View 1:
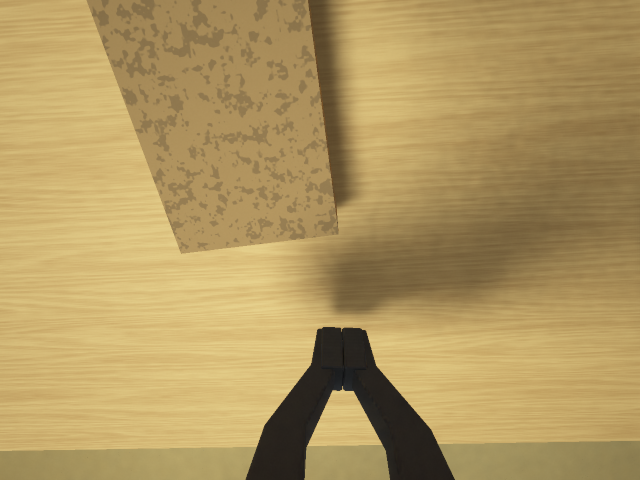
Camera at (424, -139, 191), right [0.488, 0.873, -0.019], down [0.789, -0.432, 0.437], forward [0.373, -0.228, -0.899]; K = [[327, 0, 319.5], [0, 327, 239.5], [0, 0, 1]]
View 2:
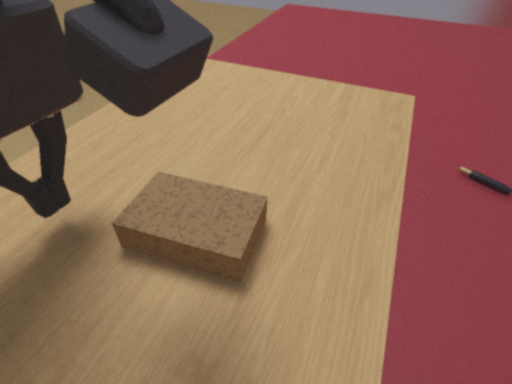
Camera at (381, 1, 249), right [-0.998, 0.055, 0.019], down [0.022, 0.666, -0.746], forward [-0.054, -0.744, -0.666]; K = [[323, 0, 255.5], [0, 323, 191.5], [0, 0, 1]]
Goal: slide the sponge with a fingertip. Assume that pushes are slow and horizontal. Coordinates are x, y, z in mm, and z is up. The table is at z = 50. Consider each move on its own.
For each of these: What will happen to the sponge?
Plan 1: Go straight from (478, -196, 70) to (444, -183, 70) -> It slides along with almost no turn.
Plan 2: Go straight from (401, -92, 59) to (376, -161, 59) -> It slides, and turns counterclockwise by about 35° (seen from above).
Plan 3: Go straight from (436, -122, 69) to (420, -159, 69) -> It slides along with almost no turn.
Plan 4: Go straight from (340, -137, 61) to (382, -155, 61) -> It slides along with almost no turn.
